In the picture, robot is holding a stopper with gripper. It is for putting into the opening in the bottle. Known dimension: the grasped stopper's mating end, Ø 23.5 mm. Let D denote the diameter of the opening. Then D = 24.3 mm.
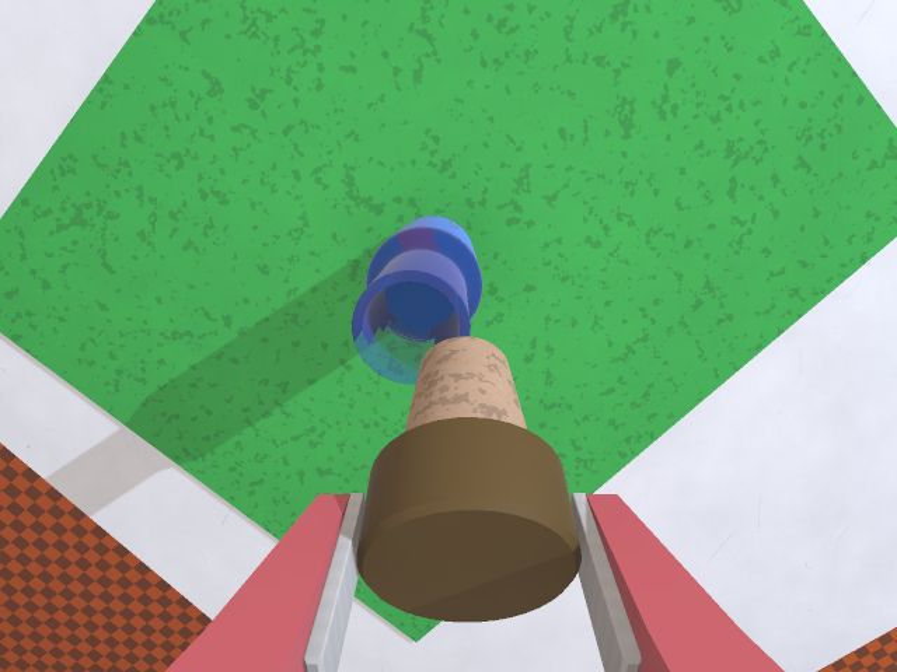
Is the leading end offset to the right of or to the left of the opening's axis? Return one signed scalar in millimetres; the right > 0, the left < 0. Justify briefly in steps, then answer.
Leading end at (464, 372), opening at (411, 329)
Gap along the axis ≈ 18.7 mm
Pushed straight in, it lands at (462, 346)
Its miss has a component of 53.4 px to the right
Scale that way ≈ 3.99 px/mm
Offset = 53.4 / 3.99 = 13.4 mm
So: 13.4
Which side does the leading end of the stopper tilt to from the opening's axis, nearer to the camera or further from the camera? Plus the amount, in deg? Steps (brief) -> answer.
If it were straight, the stopper would be seen about 20° from end-on
It's seen about 41° from end-on
Its tail end leans 41 - 20 = 21° further from the camera, so its leading end points nearer to the camera
So: Nearer, 21°
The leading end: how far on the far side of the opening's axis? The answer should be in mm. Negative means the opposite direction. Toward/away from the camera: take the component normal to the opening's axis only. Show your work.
Leading end at (464, 372), opening at (411, 329)
Gap along the axis ≈ 18.7 mm
Pushed straight in, it lands at (462, 346)
Its miss has a component of 11.2 px further from the camera
Scale that way ≈ 3.82 px/mm
Offset = 11.2 / 3.82 = 2.9 mm
So: 2.9
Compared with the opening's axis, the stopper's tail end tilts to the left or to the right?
Right
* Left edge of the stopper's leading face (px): (419, 368)
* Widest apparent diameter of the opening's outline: 97 px
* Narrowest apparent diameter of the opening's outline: 92 px
